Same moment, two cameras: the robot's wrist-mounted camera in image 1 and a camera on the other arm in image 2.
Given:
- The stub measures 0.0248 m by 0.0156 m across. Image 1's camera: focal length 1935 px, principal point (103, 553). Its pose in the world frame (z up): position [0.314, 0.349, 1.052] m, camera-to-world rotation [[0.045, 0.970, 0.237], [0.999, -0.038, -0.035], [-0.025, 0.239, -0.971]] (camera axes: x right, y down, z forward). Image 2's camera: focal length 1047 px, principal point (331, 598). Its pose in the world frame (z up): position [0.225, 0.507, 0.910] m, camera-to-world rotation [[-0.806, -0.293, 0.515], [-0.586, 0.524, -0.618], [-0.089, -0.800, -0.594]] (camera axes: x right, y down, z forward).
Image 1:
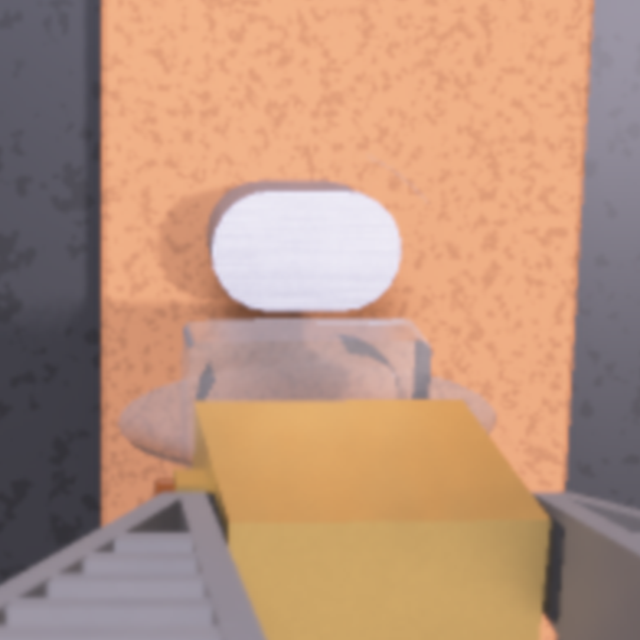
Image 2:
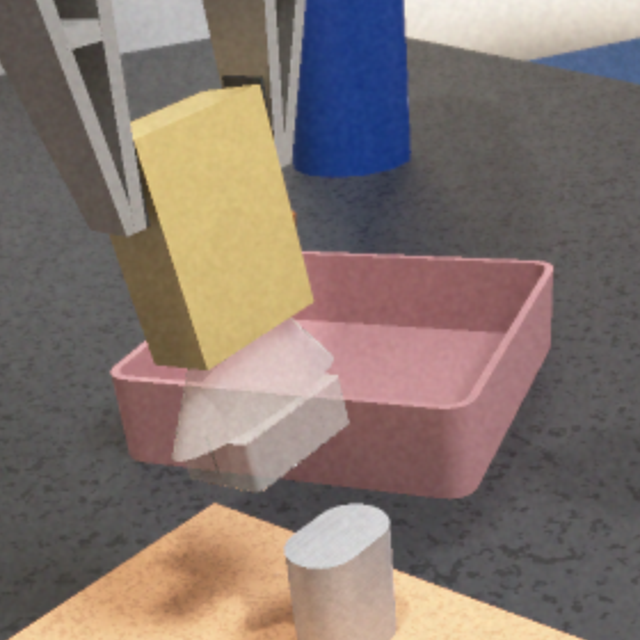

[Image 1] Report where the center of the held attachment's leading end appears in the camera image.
(296, 396)

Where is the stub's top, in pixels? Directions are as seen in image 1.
(306, 251)

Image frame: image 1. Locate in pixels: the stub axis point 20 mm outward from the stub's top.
(319, 265)

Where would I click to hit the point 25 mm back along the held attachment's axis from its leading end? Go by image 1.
(325, 459)

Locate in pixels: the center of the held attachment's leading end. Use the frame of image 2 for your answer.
(271, 450)

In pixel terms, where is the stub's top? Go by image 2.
(337, 534)

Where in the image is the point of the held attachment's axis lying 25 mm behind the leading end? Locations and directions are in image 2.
(236, 335)

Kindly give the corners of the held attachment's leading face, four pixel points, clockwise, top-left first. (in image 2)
(188, 479), (281, 412), (352, 422), (259, 494)

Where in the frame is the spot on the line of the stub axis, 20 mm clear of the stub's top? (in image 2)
(328, 447)

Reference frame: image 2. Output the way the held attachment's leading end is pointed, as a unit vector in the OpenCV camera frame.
[0.23, 0.80, 0.55]

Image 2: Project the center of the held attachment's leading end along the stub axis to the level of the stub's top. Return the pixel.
(279, 507)

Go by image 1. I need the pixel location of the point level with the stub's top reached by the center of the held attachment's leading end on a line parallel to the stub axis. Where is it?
(289, 380)

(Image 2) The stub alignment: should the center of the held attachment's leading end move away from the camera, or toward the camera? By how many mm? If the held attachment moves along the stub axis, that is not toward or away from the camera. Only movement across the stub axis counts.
13.2 mm toward

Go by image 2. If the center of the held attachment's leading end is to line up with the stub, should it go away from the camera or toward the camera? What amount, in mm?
13.2 mm toward

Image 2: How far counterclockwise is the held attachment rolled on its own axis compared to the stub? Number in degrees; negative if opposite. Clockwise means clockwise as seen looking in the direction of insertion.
0

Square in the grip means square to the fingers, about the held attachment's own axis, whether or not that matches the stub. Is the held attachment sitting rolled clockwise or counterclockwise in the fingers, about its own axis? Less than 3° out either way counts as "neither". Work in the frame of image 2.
neither

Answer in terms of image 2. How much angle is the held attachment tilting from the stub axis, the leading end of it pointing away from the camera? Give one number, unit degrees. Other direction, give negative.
-3

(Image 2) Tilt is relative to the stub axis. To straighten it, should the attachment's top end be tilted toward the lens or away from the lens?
Toward the lens, 3 degrees.

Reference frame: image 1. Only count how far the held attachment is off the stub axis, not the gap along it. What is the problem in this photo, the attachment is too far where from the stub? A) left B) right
A

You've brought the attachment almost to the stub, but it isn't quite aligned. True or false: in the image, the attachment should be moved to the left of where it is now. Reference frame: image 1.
False
